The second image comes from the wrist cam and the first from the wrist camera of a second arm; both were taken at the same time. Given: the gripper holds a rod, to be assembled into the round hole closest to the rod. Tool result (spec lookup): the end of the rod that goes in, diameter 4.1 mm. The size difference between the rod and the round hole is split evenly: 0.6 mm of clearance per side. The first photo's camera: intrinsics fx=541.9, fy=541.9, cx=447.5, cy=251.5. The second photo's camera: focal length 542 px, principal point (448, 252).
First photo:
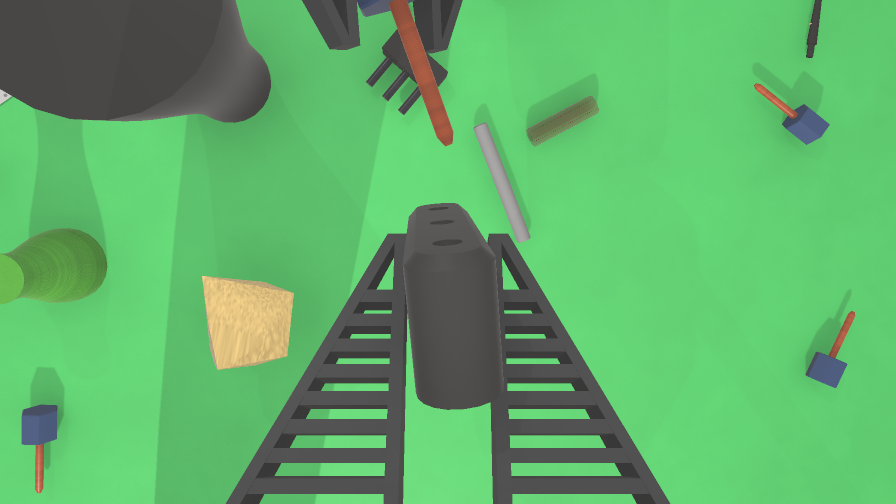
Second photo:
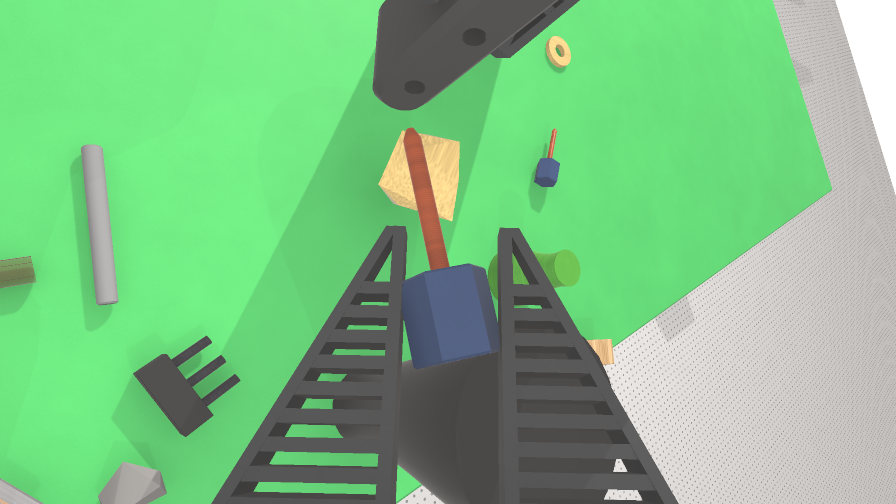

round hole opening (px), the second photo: (414, 87)
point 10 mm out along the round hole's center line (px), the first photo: (434, 167)
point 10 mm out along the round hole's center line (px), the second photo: (412, 123)
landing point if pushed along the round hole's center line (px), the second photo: (412, 71)
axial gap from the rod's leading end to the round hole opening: 15 mm
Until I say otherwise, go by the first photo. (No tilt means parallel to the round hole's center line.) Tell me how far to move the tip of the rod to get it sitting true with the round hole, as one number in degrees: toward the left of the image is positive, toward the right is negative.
15.4°
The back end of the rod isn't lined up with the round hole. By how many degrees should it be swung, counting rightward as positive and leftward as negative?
+15.4°
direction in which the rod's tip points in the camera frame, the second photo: [-0.21, -0.96, 0.20]
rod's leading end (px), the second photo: (410, 129)
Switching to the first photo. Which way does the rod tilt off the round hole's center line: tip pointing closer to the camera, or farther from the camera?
farther
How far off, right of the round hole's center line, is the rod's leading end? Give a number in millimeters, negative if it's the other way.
4
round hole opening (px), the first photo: (438, 208)
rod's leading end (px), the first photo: (448, 144)
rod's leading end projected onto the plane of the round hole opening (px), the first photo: (454, 209)
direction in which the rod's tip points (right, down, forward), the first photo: [0.34, 0.91, 0.25]
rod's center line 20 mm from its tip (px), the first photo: (418, 59)
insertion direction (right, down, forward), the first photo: [0.08, 0.97, 0.21]
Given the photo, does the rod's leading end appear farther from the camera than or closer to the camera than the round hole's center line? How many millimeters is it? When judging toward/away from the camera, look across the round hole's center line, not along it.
4 mm closer
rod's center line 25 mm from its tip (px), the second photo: (433, 239)
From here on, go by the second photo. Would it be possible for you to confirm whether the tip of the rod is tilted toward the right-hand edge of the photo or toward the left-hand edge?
It is tilted toward the left-hand edge.
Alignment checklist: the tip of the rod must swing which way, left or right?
right
